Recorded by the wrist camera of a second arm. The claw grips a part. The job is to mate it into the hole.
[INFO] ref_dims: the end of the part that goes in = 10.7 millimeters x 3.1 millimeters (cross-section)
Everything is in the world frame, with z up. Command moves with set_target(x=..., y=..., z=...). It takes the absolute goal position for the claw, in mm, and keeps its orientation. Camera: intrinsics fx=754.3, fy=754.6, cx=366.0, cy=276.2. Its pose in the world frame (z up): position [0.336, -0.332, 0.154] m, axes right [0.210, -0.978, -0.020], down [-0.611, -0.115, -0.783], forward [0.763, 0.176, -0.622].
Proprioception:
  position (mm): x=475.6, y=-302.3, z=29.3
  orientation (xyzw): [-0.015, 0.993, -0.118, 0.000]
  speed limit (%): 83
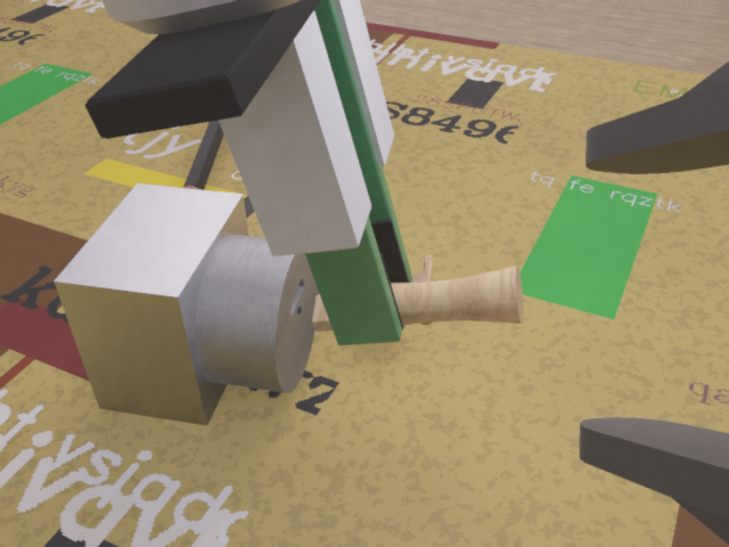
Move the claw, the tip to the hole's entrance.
set_target(x=478.5, y=-296.6, z=31.3)
